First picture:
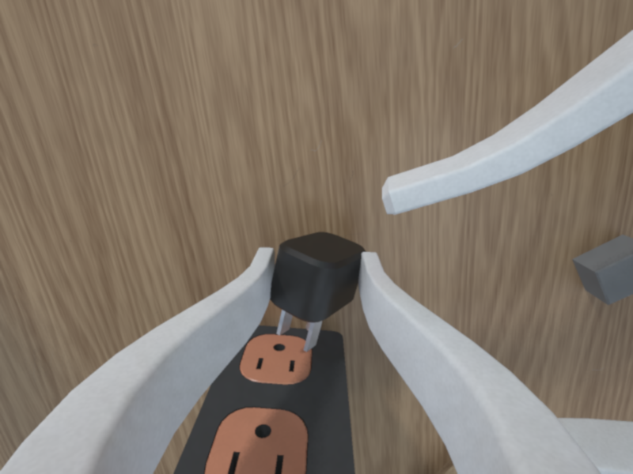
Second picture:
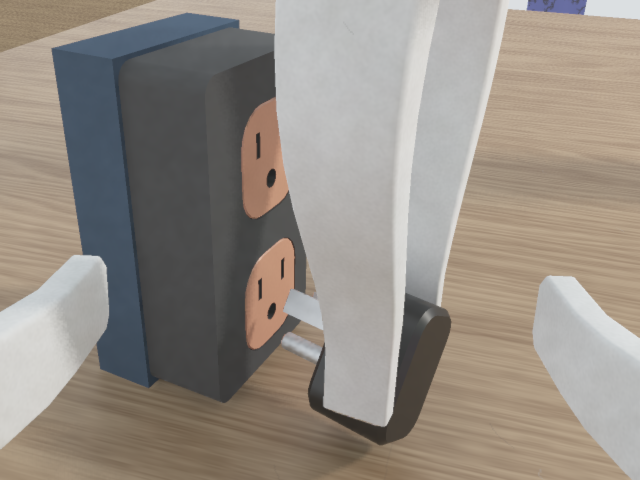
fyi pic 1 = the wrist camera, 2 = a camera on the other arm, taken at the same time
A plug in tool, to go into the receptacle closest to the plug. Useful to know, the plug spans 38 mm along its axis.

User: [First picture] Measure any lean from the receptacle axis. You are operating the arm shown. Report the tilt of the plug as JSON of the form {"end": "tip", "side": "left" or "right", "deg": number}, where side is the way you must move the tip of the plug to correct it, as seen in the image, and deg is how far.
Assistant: {"end": "tip", "side": "right", "deg": 9}
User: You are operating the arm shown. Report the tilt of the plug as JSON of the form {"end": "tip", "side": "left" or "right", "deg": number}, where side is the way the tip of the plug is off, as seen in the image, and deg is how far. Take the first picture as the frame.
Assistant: {"end": "tip", "side": "left", "deg": 9}
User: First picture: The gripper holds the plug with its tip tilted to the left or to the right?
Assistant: The tip is tilted to the left.
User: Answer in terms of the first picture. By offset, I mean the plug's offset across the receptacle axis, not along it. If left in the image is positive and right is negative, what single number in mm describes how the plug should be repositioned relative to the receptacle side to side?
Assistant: +9.7 mm
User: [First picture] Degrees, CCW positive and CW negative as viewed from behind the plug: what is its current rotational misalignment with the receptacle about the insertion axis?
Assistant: -31°
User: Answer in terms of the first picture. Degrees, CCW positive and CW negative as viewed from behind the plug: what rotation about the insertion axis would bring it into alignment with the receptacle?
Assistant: 31°
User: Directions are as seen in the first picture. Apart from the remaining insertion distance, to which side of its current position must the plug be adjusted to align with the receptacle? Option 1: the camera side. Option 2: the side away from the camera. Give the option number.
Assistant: 2
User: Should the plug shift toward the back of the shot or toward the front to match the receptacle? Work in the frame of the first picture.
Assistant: Toward the back
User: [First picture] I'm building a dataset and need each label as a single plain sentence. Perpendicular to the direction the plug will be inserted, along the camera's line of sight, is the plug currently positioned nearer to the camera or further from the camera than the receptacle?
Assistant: It is positioned nearer to the camera.
